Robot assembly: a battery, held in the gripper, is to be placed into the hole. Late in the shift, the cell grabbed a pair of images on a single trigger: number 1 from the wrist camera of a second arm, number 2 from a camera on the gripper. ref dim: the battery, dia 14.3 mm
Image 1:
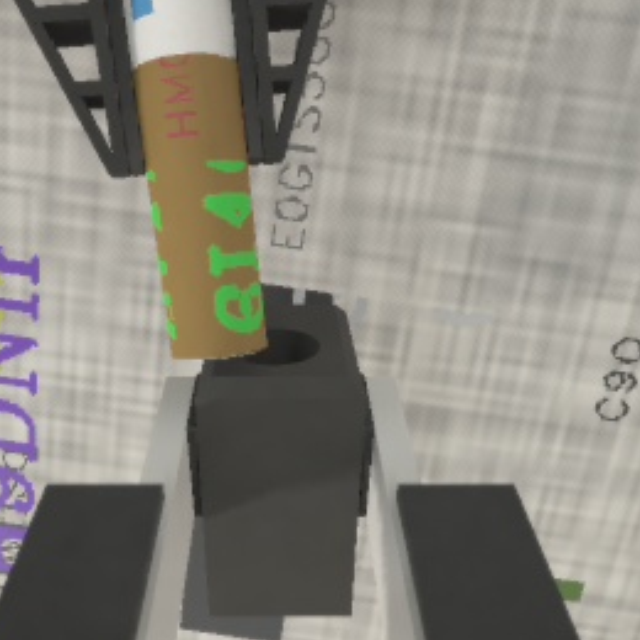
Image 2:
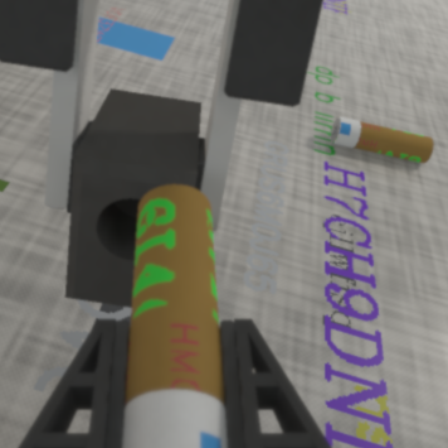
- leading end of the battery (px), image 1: (219, 353)
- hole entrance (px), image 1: (273, 345)
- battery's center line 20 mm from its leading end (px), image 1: (202, 214)
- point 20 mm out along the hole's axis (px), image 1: (272, 218)
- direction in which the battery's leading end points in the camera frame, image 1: [0.10, 0.97, 0.23]
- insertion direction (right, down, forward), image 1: [0.00, 0.87, 0.49]
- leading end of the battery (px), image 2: (174, 208)
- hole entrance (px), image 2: (132, 230)
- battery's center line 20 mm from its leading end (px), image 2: (174, 296)
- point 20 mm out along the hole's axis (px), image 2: (116, 293)
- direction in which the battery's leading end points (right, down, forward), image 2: [0.00, -0.67, 0.75]
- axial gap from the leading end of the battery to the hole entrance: 2.1 mm
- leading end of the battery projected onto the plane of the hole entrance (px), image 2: (175, 203)
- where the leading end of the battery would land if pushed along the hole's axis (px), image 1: (220, 365)
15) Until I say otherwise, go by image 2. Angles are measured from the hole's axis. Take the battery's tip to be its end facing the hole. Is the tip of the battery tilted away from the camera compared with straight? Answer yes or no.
no
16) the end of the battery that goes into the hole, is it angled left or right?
left
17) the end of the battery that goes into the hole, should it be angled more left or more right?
right
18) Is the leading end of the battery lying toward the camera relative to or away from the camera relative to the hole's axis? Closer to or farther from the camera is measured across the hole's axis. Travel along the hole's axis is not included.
toward
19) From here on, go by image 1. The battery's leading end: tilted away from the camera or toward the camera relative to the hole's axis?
toward
